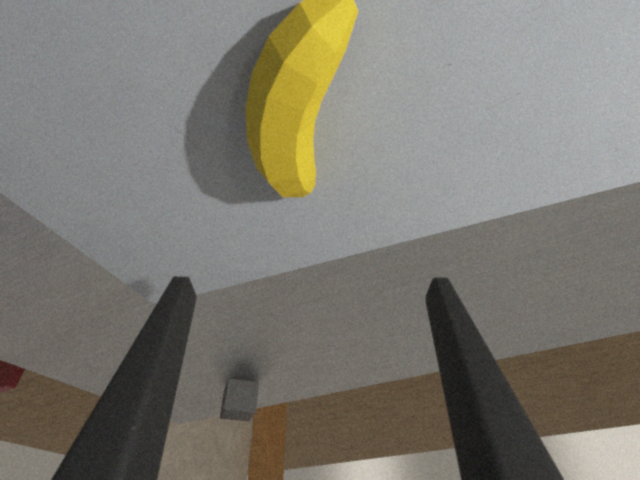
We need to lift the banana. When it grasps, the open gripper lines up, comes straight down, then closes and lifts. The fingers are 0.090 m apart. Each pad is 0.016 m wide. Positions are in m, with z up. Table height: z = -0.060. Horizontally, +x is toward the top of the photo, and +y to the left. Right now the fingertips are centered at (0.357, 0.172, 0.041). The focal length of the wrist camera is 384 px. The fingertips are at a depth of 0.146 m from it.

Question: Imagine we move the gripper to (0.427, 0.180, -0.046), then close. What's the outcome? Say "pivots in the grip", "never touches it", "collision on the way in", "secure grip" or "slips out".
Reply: slips out

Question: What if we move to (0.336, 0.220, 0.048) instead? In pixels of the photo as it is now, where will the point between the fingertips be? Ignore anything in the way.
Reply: (195, 330)

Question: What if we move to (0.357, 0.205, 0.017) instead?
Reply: (233, 241)

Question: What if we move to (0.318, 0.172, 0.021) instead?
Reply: (313, 299)
